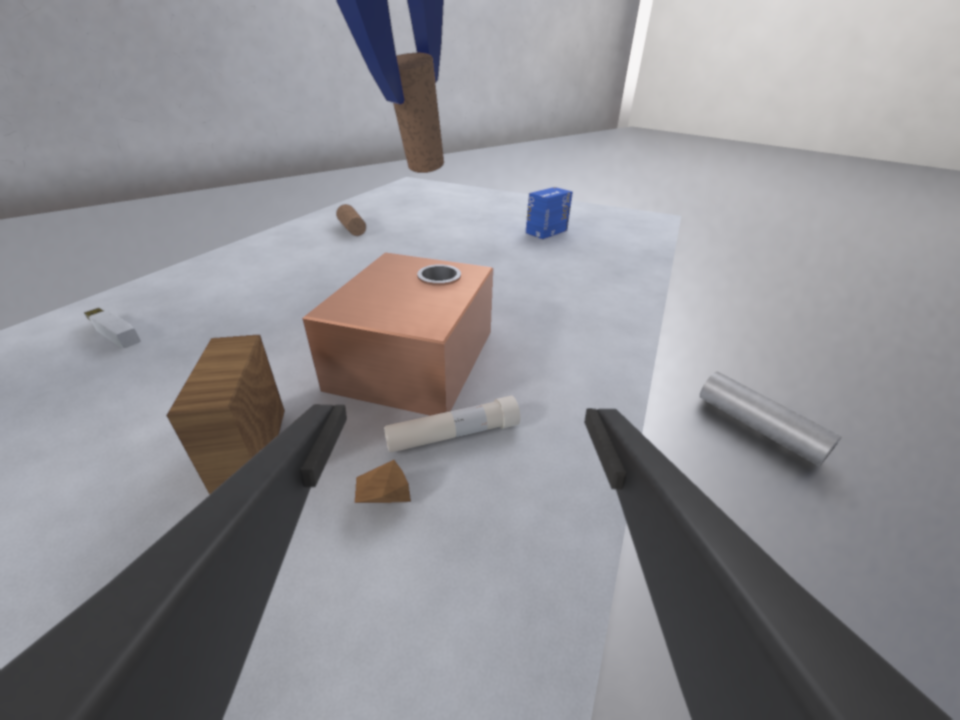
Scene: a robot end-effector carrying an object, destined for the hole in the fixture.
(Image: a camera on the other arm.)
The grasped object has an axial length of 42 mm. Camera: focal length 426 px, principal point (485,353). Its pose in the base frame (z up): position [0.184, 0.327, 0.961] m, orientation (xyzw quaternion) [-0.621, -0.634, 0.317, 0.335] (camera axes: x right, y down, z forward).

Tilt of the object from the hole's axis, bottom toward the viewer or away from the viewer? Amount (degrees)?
away, 15°
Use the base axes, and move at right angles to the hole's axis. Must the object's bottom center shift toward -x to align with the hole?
no
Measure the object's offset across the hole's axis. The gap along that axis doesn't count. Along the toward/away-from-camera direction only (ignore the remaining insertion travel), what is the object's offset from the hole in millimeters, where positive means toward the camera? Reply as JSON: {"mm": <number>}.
{"mm": -3.4}
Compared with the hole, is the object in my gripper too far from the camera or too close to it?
It's too far from the camera.
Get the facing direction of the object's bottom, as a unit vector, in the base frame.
[-0.27, 0.09, -0.96]
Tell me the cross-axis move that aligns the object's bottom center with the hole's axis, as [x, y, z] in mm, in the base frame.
[2.8, 4.7, 0.0]
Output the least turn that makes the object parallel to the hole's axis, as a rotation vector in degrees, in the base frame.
[-5, -15, 0]
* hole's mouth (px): (439,273)
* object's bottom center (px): (426,163)
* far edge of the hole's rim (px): (438,265)
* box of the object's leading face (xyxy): [408, 155, 444, 173]
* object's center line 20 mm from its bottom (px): (418,119)
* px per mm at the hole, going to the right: 1.8
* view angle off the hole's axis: 66°
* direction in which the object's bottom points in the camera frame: [0.06, 0.63, 0.77]
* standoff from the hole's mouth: 5.48 cm
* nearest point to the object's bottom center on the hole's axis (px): (435,165)
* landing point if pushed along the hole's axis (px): (431,270)
